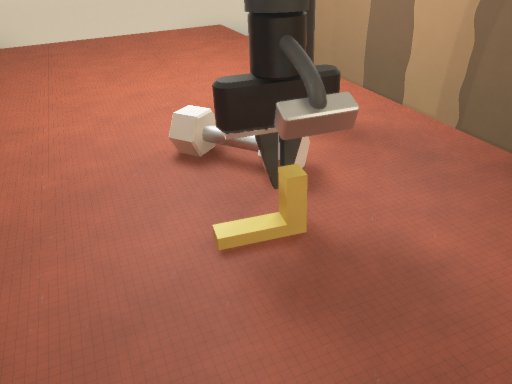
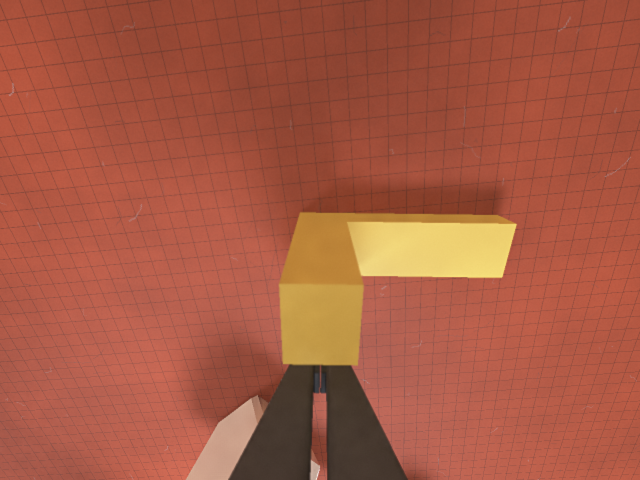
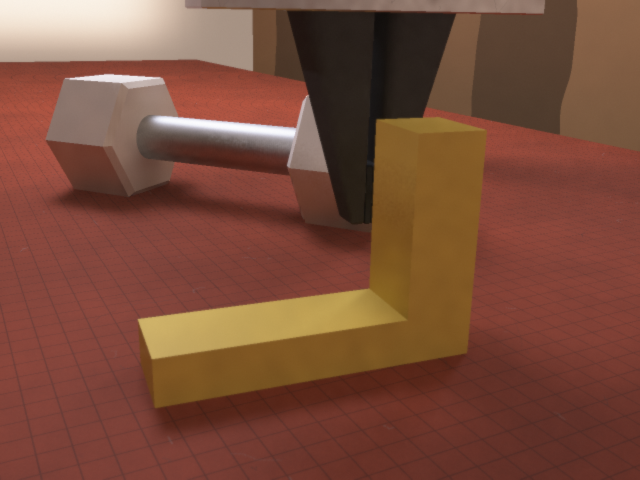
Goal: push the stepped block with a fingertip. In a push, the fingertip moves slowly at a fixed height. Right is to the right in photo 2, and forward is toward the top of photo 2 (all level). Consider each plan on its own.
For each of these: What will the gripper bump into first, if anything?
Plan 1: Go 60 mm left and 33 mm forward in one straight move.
Nothing
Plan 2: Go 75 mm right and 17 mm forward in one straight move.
Nothing
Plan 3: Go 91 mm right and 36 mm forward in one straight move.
Nothing
